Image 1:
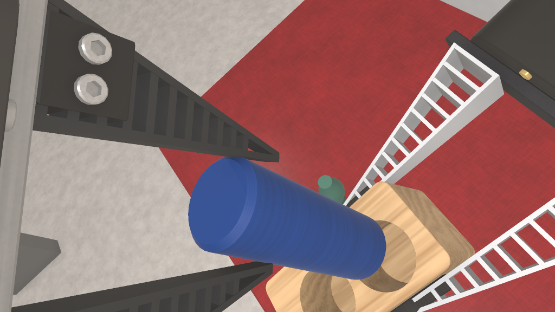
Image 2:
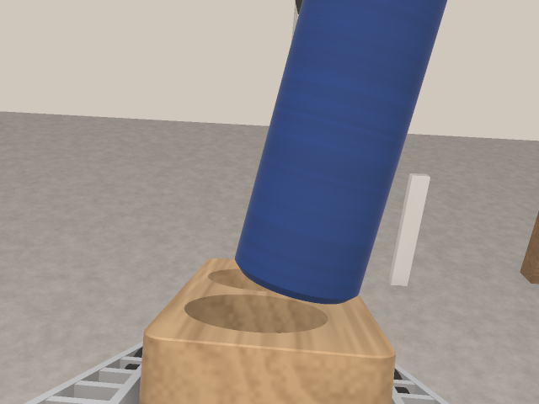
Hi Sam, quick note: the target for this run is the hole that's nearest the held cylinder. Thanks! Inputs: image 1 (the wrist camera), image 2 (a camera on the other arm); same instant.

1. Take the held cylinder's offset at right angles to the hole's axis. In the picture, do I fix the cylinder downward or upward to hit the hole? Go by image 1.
Fix it downward in the picture.
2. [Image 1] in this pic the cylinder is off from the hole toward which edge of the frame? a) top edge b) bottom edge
a
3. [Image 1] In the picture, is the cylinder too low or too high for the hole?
It's too high in the picture.
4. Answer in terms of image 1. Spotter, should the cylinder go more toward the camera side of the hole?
Yes
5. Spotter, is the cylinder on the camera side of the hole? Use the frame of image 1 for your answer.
No
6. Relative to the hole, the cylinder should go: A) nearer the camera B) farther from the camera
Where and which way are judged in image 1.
A
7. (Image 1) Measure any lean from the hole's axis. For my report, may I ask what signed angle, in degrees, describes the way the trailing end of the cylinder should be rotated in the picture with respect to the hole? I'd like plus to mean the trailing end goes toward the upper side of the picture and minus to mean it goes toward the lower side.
-11.7°
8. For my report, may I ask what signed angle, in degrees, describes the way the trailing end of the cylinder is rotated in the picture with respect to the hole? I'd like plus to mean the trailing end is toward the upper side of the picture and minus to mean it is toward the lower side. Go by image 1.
+11.7°
